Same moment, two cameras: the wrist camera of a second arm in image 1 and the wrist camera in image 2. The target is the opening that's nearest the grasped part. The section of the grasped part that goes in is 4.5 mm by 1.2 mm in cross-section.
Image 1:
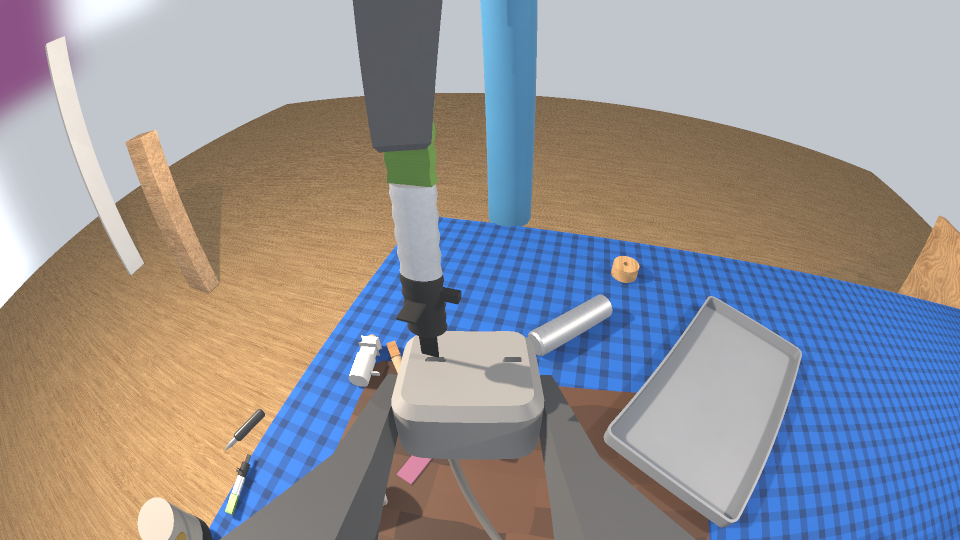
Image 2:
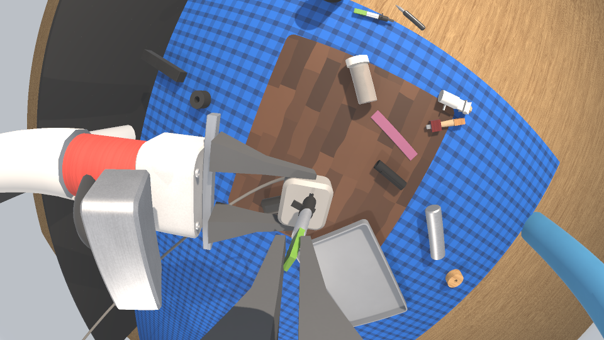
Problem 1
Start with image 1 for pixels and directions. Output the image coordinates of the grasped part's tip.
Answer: [431, 353]

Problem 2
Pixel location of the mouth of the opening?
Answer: [435, 359]

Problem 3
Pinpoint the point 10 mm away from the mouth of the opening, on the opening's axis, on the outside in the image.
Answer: [432, 324]

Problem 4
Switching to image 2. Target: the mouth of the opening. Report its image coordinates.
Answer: [310, 197]

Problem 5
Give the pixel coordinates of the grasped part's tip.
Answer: [311, 196]

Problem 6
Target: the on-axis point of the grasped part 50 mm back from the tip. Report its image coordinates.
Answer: [294, 245]

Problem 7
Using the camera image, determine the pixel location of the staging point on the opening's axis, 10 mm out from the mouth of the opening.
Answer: [310, 204]

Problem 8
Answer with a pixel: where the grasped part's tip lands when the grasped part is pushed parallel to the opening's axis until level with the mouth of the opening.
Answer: [311, 195]

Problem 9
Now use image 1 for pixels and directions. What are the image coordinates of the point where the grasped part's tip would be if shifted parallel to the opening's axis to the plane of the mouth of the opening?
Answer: [431, 357]

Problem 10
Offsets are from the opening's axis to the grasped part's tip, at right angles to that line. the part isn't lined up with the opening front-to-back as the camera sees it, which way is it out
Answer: back, away from the camera

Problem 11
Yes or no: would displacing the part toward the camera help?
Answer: Yes

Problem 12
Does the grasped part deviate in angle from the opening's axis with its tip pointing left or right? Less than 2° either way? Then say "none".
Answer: none

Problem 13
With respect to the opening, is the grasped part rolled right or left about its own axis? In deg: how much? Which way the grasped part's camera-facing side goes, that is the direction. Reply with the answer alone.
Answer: left, 16°

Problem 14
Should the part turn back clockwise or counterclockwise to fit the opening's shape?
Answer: counterclockwise

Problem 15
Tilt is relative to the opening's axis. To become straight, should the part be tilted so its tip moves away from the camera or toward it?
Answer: It should be tilted so its tip moves toward the camera.

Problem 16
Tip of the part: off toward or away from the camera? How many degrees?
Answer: Away, 10°

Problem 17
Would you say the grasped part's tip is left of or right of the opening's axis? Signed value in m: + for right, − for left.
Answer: -0.0010

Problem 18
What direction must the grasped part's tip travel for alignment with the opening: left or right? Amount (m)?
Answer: right, 0.0010 m

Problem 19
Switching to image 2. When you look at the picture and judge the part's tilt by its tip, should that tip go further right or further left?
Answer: The tip should go further left.

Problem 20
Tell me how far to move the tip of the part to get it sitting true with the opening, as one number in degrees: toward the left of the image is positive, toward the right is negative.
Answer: 9°
